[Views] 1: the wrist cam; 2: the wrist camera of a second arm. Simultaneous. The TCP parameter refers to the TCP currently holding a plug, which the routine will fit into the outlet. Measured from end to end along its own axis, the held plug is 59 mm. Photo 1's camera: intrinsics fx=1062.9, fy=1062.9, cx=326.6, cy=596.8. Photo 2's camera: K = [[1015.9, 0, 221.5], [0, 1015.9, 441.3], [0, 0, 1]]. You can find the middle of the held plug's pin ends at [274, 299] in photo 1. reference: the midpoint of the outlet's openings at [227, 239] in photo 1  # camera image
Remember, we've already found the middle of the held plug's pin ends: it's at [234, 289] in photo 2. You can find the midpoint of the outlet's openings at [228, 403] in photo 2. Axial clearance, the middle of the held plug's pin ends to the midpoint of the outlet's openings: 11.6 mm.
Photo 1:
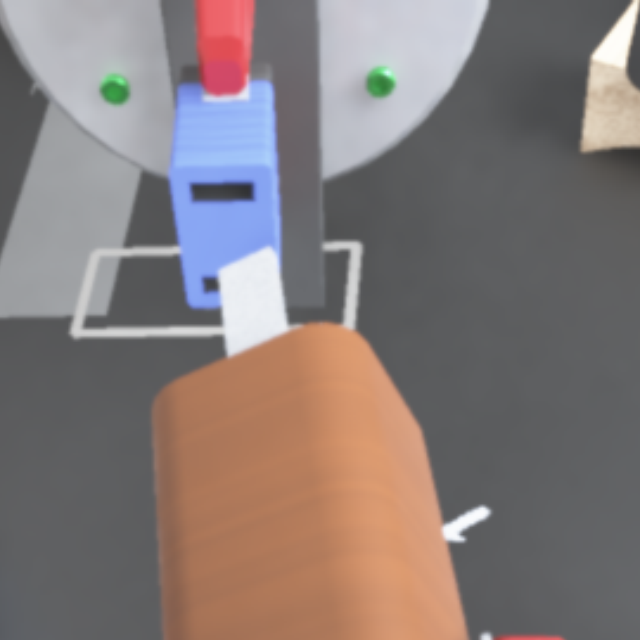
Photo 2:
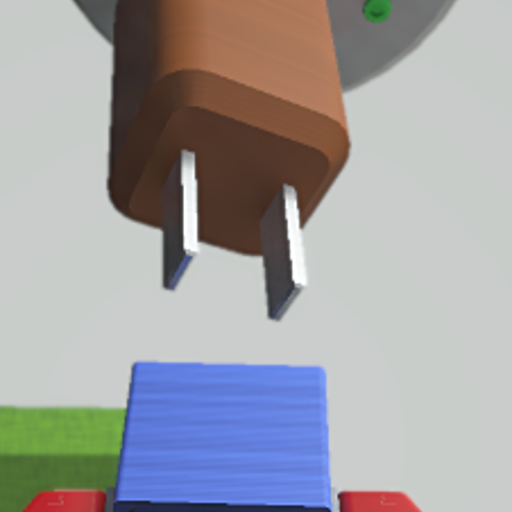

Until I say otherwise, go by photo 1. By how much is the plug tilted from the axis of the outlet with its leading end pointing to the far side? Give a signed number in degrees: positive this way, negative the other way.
-4

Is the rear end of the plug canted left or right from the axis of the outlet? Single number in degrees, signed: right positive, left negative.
6

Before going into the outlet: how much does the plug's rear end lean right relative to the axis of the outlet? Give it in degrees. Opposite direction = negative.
6

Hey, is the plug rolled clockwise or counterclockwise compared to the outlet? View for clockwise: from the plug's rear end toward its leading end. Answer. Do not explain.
Counterclockwise

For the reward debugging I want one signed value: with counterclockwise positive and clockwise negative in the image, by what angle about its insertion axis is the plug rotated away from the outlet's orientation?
24°

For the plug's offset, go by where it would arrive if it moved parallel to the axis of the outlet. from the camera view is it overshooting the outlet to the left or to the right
to the right

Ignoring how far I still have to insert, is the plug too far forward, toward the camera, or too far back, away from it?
It's too far forward.

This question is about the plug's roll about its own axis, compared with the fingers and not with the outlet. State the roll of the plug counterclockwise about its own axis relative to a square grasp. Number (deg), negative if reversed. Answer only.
24
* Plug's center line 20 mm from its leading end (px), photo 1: [293, 434]
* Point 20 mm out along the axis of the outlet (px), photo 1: [222, 352]
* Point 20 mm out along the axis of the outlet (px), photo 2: [233, 279]
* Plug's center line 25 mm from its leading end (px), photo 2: [225, 141]
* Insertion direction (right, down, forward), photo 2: [-0.04, 0.75, -0.66]
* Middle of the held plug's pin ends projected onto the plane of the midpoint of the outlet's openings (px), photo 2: [230, 365]
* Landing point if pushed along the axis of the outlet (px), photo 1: [274, 236]
